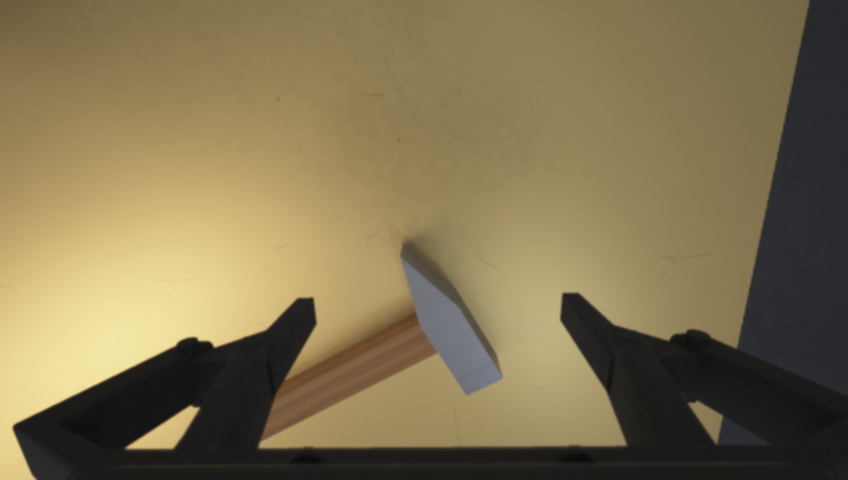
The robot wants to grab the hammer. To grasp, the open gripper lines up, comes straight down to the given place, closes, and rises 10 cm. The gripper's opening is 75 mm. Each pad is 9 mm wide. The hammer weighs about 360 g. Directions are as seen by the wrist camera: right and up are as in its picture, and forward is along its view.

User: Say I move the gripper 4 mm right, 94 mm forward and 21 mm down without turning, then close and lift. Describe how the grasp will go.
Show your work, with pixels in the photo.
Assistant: Open fingertips: [371, 317] and [507, 315]
Their height above the table: 19 mm
Way in: clear.
The fingers overlap it by 5 mm from their tips.
Width at the pads: 28 mm
Once gripped, the pads press on it about 10° from head-on.
Weight: about 360 g
Center of mass: [431, 336], 18 mm horizontally from the middle of where it's gripped
The pads can hold that.
Answer: It's held firmly, and lifts cleanly.

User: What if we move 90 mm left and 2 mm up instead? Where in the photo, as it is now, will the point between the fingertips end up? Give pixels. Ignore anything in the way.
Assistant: [141, 303]

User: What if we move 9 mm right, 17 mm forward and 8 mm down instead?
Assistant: [461, 324]
